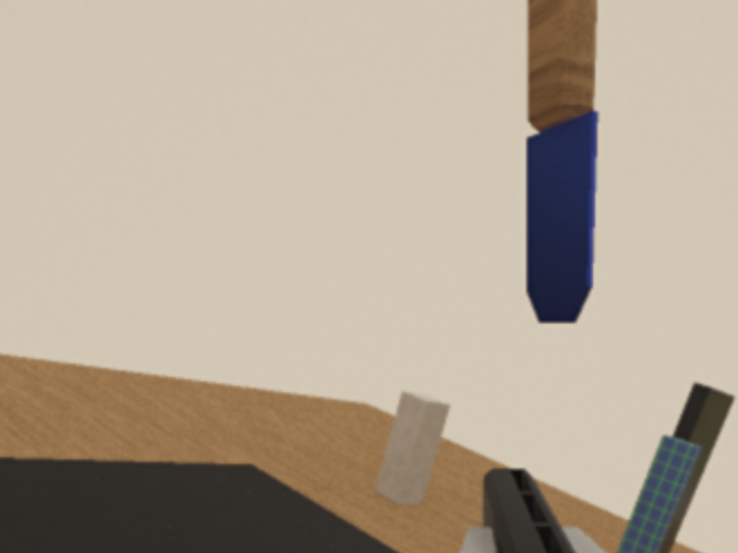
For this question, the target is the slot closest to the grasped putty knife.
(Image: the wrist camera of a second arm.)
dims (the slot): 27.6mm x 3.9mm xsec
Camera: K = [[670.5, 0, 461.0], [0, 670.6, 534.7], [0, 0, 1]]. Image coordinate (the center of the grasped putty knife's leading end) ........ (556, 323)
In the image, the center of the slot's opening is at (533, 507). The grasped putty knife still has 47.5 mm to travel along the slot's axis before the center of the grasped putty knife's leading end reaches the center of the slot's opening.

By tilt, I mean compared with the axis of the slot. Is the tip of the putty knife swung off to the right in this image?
Yes.
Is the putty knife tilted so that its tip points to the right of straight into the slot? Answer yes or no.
yes
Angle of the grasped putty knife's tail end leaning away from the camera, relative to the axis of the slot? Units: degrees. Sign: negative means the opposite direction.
0
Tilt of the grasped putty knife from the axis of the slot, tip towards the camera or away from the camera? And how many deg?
0°
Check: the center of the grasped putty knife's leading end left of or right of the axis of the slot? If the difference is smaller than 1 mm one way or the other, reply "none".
right
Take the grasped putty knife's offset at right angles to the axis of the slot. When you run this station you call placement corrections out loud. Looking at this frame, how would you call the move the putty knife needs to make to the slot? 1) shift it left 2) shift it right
1
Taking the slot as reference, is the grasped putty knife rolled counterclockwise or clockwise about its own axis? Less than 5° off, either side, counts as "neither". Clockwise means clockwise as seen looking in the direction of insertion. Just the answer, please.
counterclockwise
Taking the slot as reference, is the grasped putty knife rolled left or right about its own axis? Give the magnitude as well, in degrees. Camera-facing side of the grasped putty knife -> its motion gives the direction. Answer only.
right, 27°
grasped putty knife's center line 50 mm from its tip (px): (560, 92)
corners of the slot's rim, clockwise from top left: (520, 494), (534, 494), (548, 522), (533, 522)
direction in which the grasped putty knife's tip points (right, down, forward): [0.03, 0.95, 0.32]
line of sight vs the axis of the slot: 74°
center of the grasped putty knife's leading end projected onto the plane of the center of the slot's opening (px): (548, 505)
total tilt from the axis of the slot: 2°
